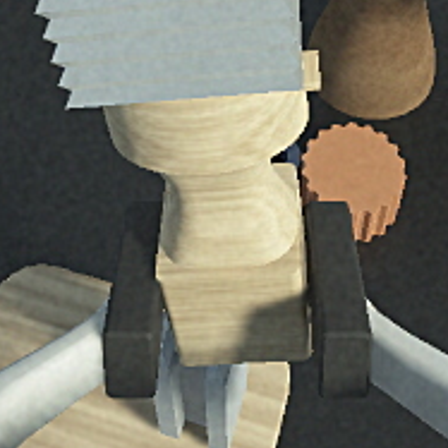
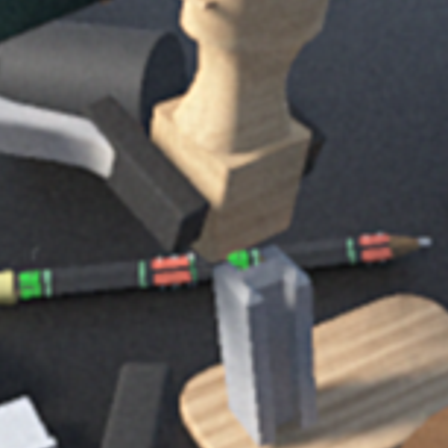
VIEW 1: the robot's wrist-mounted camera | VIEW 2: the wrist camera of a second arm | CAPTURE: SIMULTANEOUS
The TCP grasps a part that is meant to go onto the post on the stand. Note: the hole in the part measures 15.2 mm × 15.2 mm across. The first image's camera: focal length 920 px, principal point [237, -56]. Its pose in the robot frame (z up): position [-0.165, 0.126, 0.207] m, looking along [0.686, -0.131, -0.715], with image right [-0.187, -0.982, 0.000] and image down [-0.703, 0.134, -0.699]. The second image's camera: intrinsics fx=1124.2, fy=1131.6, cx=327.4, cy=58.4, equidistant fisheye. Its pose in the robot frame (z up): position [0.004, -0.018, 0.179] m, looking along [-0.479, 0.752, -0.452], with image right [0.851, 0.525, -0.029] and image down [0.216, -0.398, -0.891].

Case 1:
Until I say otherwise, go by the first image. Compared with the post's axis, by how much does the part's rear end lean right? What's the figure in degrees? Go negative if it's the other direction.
-7
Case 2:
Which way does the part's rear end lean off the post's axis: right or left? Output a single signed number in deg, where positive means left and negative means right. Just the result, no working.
7
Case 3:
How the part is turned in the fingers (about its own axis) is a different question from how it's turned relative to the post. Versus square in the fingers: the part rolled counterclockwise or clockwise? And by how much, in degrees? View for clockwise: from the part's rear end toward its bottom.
Clockwise, 1°
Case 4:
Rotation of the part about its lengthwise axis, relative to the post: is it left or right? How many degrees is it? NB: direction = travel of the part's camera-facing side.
Right, 16°
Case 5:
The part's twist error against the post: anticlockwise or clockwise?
The twist error is anticlockwise.
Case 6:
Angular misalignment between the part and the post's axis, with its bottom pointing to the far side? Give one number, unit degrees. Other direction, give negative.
-12
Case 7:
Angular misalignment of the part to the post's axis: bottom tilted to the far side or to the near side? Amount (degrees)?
Near side, 12°
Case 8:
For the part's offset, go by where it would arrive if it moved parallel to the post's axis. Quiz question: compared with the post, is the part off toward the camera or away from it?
Toward it
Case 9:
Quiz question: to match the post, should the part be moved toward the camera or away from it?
Away from it
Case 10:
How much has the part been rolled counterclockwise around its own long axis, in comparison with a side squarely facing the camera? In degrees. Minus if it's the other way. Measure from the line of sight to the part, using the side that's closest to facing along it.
-11
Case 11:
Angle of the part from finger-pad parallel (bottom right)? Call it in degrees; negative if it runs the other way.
7
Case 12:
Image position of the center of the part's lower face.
[246, 304]
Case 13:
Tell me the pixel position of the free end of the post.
[198, 329]
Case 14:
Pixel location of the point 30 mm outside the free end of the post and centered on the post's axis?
[192, 249]
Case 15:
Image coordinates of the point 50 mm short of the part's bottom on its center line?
[198, 69]
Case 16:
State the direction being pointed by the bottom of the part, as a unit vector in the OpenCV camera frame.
[0.13, 0.82, 0.55]
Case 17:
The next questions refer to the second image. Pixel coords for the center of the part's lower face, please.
[215, 215]
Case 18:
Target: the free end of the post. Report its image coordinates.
[260, 267]
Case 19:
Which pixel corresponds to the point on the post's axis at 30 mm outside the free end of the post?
[251, 134]
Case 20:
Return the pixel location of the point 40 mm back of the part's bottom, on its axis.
[253, 24]
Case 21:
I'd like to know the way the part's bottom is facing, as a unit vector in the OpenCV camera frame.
[-0.21, 0.85, 0.48]
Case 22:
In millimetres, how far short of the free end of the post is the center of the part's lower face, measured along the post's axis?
15.7 mm
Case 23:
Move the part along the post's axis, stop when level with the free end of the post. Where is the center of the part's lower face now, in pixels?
[222, 282]
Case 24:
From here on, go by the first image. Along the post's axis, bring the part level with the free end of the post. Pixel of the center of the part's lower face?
[245, 343]
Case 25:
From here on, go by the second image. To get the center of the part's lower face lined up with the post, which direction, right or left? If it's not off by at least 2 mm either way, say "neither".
Right
